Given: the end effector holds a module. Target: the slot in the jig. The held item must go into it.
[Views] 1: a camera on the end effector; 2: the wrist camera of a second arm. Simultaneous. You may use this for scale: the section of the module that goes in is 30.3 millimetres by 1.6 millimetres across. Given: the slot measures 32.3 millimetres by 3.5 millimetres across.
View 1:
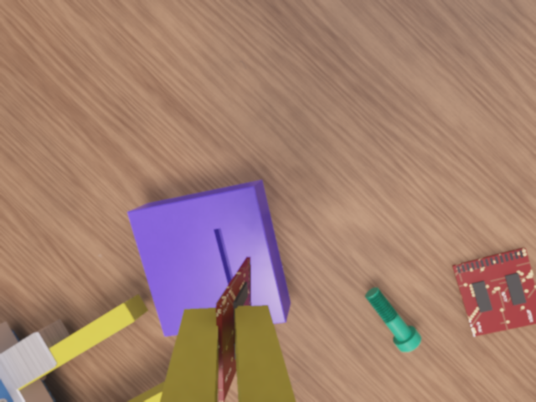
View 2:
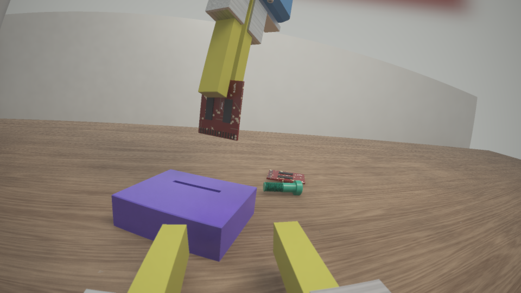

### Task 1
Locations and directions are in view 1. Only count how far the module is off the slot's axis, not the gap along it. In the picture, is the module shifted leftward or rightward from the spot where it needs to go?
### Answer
It's shifted rightward.
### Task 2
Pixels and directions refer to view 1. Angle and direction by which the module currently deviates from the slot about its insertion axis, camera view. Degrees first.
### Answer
13° clockwise
